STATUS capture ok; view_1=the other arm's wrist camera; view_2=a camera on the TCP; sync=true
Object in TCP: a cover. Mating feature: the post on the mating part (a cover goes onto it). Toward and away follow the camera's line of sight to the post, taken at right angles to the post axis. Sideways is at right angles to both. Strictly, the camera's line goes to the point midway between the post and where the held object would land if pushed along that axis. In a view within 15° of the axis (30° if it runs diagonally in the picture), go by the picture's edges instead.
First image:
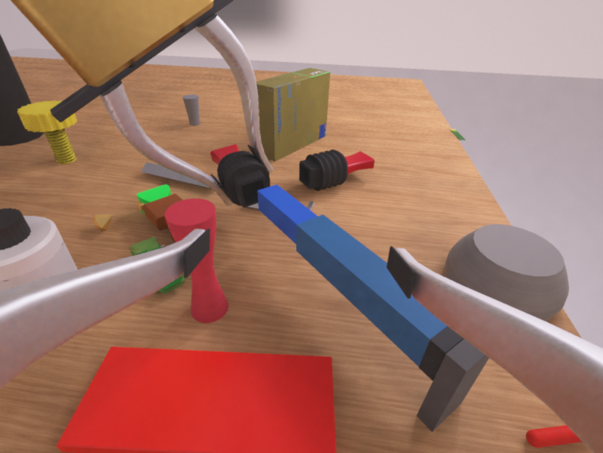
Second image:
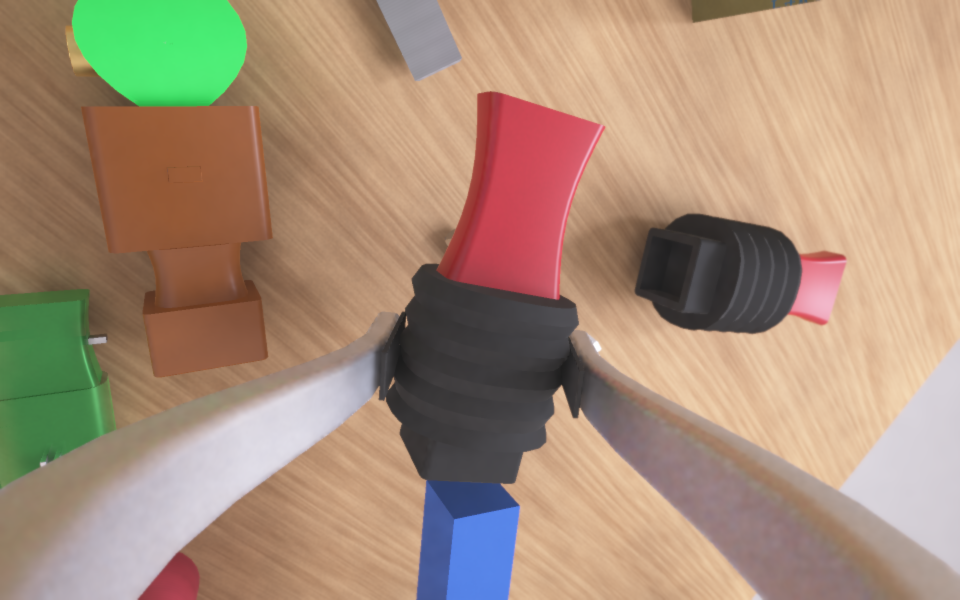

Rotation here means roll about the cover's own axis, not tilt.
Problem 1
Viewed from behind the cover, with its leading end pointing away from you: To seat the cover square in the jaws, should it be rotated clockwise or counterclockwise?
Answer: clockwise

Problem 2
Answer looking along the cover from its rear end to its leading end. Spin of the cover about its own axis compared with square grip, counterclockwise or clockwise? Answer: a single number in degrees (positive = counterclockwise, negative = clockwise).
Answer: 20

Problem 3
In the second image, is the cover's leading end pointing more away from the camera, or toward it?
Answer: away
